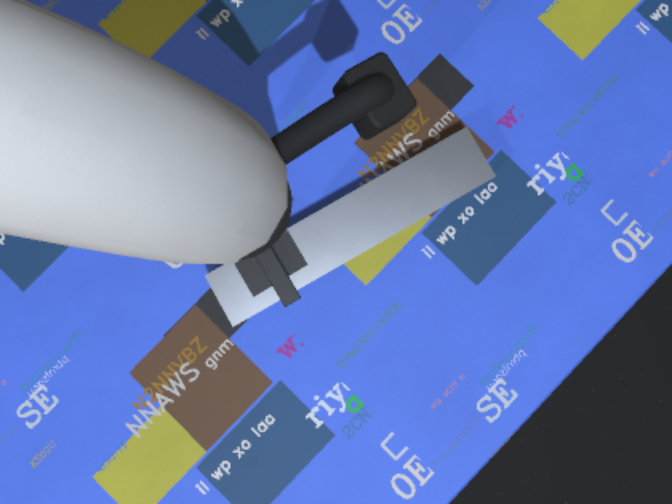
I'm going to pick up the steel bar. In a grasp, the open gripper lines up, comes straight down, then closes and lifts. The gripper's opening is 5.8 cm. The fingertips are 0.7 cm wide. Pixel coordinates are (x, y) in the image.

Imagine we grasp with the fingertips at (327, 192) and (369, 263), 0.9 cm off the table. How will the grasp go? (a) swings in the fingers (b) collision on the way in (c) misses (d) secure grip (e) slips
d
